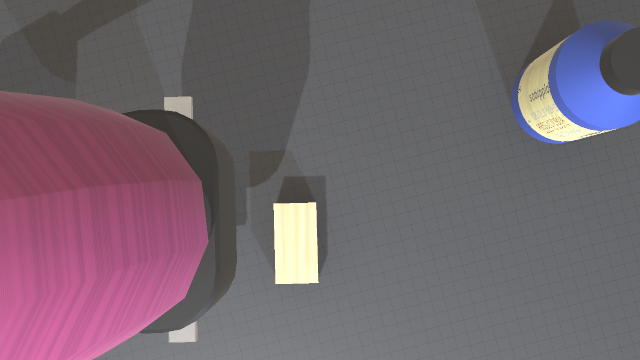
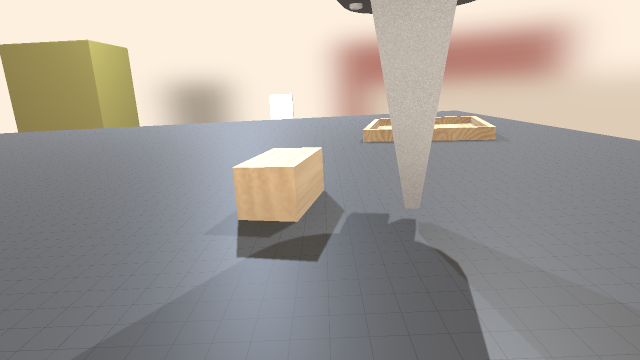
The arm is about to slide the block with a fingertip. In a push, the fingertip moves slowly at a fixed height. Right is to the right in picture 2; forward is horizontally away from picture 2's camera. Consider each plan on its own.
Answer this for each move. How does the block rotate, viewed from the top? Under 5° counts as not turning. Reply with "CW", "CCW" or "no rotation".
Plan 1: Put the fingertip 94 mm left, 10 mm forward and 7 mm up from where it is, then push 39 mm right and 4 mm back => CCW
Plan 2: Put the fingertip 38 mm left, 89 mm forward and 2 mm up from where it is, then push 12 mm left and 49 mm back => no rotation
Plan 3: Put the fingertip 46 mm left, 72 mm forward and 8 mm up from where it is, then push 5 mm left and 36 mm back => no rotation
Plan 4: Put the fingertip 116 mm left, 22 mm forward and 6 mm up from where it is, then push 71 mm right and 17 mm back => CCW
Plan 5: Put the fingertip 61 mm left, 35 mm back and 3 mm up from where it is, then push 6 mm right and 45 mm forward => no rotation
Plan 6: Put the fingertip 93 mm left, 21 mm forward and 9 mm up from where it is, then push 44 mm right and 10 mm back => CCW
